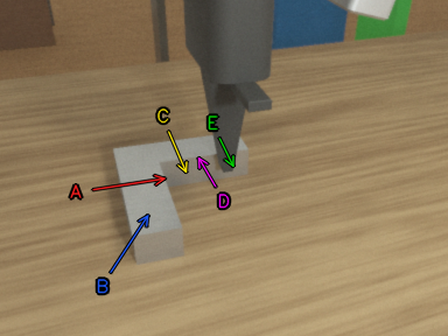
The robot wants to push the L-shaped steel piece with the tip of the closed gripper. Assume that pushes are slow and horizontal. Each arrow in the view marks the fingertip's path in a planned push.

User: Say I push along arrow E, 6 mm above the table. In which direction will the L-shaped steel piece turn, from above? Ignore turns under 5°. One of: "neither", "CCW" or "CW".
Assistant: CW
